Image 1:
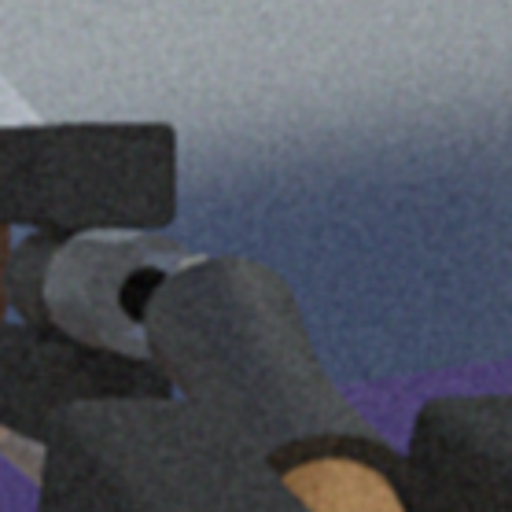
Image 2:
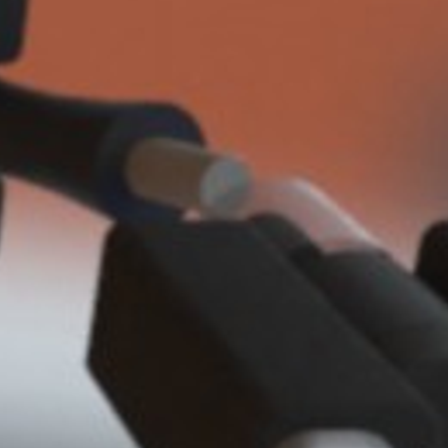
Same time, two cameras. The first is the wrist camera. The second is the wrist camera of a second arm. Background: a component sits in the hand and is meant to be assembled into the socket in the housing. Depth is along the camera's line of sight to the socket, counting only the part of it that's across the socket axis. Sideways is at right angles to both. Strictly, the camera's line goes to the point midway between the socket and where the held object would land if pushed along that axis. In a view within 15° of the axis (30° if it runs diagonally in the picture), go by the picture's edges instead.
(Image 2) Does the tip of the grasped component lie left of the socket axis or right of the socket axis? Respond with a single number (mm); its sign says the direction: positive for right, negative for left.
1.3
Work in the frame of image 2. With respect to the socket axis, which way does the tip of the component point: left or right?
Right
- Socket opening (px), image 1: (147, 295)
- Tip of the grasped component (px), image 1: (198, 284)
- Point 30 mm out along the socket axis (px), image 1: (313, 326)
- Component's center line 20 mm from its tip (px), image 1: (248, 373)
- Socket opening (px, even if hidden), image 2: (261, 244)
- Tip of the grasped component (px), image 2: (227, 187)
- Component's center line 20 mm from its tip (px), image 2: (78, 148)
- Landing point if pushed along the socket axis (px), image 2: (285, 244)
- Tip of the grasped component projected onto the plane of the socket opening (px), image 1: (147, 276)
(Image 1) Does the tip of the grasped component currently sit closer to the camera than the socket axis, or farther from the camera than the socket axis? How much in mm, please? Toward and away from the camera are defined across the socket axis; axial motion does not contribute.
0.3 mm closer
